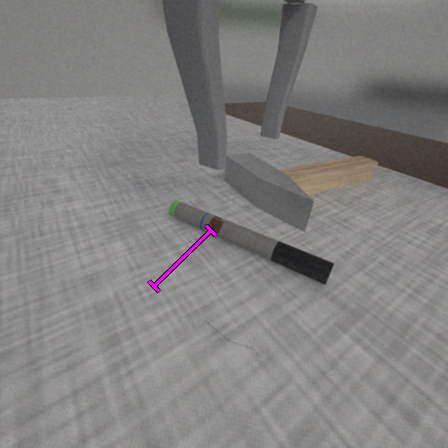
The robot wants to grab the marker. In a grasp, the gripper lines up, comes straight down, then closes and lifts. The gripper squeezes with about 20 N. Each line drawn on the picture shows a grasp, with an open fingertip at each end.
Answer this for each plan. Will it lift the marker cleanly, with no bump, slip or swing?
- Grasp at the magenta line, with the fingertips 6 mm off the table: No
